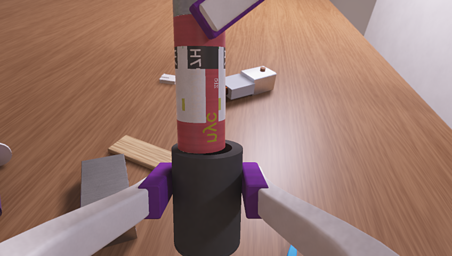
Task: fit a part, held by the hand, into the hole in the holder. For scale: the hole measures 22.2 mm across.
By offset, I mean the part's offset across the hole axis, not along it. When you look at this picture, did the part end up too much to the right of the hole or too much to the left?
left
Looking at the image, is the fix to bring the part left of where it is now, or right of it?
The fix is to bring it right.
